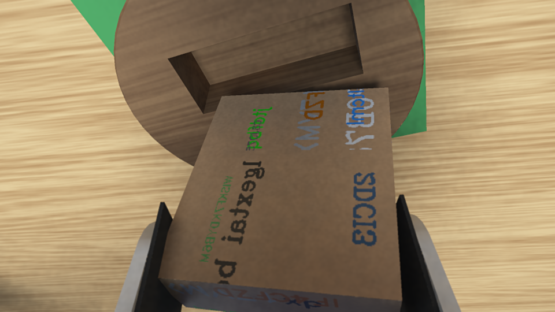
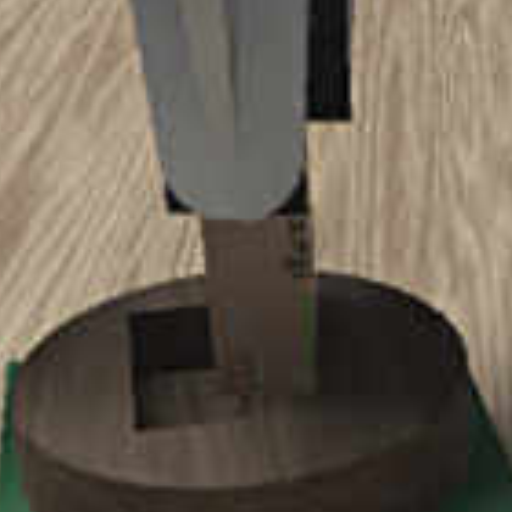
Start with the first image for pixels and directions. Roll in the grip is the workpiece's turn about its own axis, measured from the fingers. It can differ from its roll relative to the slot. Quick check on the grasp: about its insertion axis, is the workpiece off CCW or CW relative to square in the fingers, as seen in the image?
CCW

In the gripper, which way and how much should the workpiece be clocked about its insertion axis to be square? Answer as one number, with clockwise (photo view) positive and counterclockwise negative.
10°

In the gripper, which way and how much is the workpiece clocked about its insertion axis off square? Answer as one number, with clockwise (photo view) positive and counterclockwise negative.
-10°

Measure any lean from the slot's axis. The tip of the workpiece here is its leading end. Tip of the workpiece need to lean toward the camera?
No

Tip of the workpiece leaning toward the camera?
Yes

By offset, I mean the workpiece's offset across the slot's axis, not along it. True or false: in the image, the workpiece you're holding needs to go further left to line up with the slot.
True

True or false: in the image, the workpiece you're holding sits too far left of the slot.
False

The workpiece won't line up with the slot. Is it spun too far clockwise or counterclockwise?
It's spun 7° too far clockwise.

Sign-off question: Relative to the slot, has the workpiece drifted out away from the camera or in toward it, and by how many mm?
Out away from the camera, 13 mm

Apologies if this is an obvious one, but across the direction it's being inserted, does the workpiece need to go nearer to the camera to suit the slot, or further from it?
nearer

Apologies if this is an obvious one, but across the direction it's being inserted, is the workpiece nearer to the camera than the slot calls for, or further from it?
further

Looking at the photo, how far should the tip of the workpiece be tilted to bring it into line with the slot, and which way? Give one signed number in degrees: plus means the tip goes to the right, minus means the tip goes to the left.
-8°

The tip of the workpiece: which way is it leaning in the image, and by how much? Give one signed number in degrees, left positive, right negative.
-8°

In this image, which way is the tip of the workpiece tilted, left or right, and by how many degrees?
Right, 8 degrees
